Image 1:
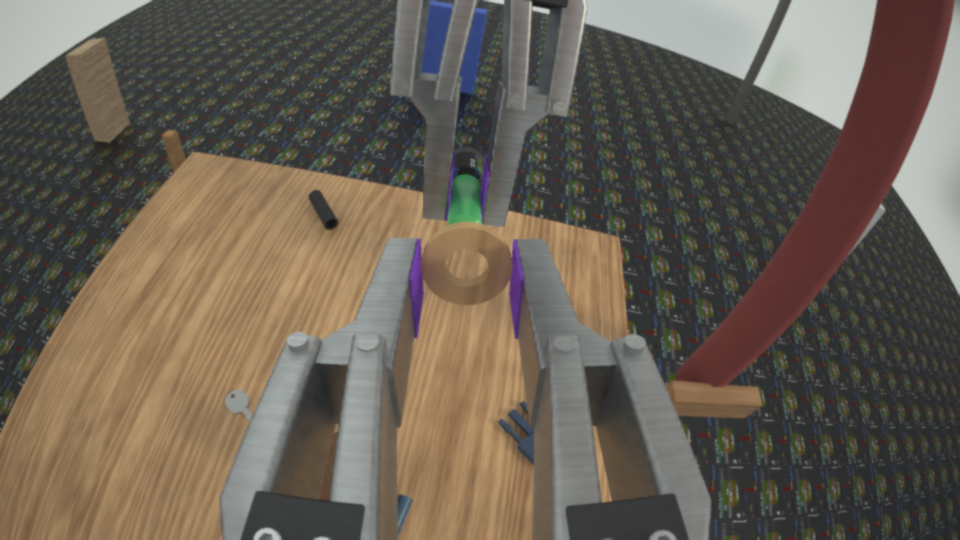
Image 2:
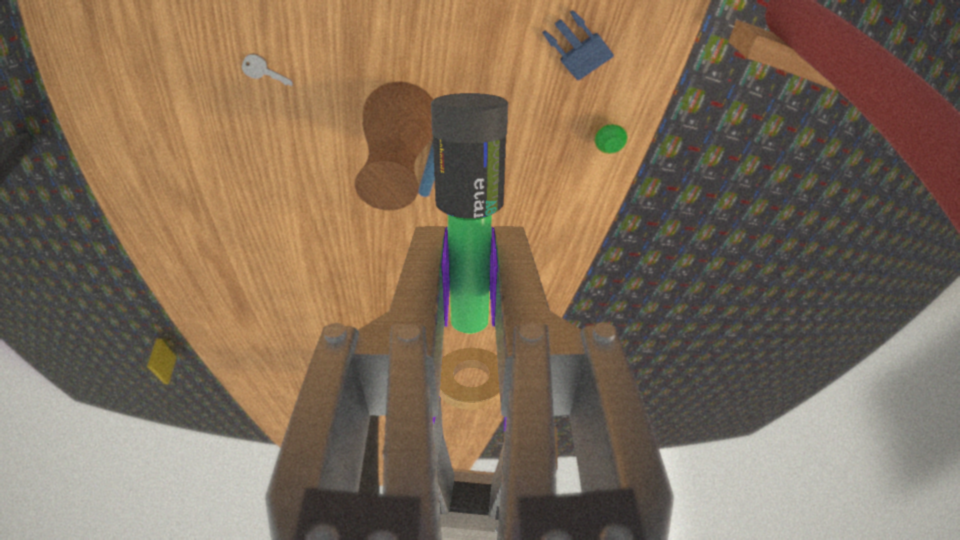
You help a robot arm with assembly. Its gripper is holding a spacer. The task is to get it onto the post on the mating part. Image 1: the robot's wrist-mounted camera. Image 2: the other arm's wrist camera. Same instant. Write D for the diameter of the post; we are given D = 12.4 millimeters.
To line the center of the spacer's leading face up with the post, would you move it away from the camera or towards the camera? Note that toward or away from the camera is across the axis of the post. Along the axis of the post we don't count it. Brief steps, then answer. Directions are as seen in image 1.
Image 1: leading end at (466, 261), post at (464, 232)
Image 2: leading end at (471, 373), post at (469, 325)
Let g be the gap along the axis, d the offset away from image 1's camera, and s the offset to the right in image 1
s ≈ 0.9 mm
In image 1 it looks 8.7 mm out along the axis: 0.47 g + 0.88 d - 0.01 s = 8.7
In image 2 it looks 17.4 mm out along the axis: 0.75 g - 0.66 d + 0.07 s = 17.4
Solving: g = 21.6 mm, d = -1.7 mm
=> Away
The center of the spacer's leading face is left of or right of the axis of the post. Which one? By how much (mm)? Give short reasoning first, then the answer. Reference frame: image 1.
Leading end at (466, 261), post at (464, 232)
Gap along the axis ≈ 21.7 mm
Pushed straight on, it lands at (466, 228)
Its miss has a component of 2.4 px right
Scale that way ≈ 2.87 px/mm
Offset = 2.4 / 2.87 = 0.8 mm
=> 0.8 mm right
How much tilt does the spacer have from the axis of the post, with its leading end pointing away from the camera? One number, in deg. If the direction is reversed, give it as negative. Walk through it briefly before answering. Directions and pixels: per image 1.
If it were straight, the spacer would be seen about 32° from end-on
It's seen about 32° from end-on
Its rear end leans 32 - 32 = 0°
=> 0
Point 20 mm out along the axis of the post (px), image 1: (463, 262)
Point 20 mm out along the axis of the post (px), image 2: (469, 366)
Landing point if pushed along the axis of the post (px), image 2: (471, 328)
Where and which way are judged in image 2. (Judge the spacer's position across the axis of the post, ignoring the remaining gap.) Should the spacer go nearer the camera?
No
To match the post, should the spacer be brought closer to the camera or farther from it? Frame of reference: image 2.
Farther
